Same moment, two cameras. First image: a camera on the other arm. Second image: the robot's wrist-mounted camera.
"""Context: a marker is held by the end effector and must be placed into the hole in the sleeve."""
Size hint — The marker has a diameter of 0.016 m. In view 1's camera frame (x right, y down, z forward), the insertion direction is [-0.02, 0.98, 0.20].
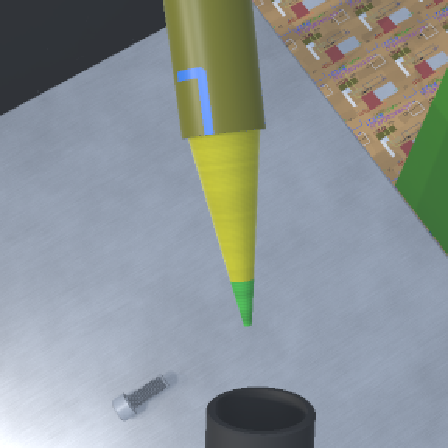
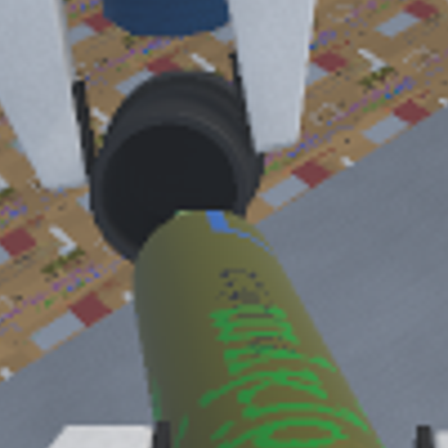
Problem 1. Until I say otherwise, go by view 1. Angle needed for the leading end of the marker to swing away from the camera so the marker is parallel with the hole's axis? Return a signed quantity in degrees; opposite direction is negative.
1

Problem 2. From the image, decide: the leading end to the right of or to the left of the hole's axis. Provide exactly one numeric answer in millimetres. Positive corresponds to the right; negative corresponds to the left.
-3

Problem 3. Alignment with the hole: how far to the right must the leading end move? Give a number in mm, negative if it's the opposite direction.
3
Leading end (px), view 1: (247, 324)
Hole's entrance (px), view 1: (260, 408)
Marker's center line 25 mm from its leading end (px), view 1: (232, 201)
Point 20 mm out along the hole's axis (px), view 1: (263, 315)
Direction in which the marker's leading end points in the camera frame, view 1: [0.11, 0.98, 0.18]
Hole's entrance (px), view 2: (168, 191)
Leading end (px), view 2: (181, 216)
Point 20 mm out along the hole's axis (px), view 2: (156, 221)
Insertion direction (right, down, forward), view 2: [0.00, -0.01, 1.00]
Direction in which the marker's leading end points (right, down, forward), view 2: [-0.14, 0.01, 0.99]
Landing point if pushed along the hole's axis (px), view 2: (190, 189)
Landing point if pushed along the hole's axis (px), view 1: (245, 407)

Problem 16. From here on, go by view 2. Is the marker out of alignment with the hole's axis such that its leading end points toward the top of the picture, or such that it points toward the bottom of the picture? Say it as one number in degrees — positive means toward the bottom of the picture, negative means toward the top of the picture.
1
